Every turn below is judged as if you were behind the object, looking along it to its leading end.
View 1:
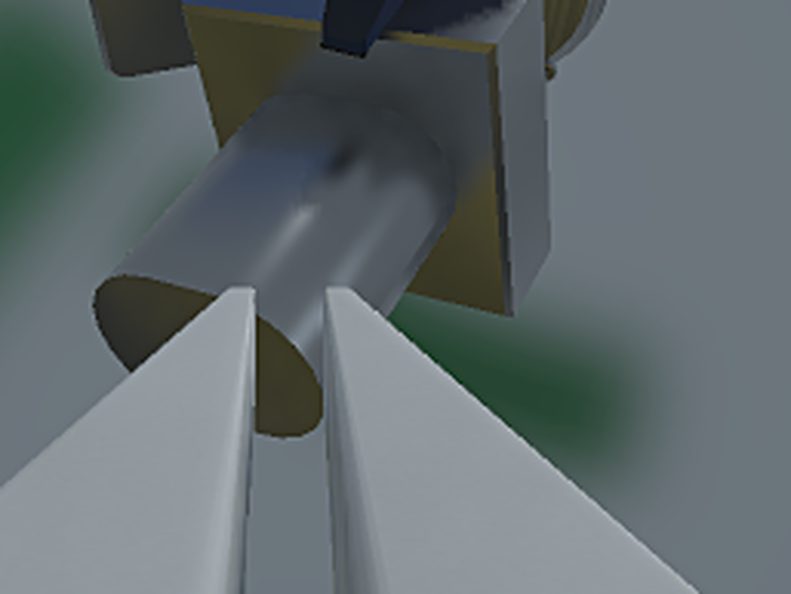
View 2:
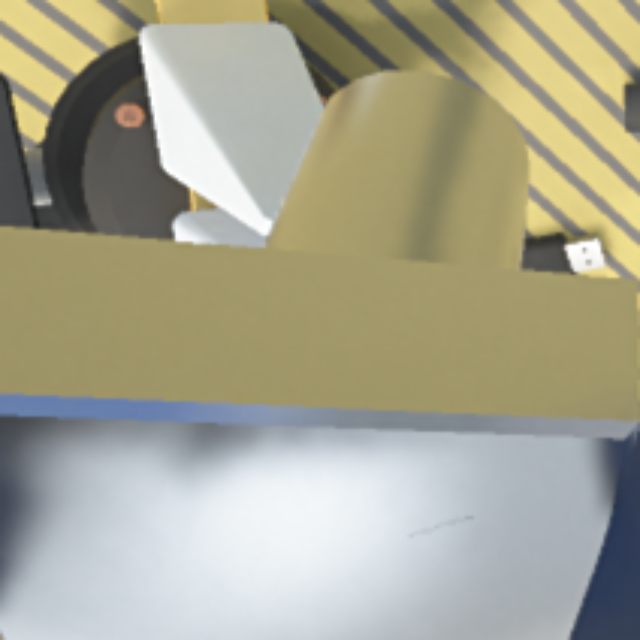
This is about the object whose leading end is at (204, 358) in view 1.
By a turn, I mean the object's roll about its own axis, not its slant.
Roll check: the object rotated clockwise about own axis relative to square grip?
yes
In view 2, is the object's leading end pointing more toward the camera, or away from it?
away
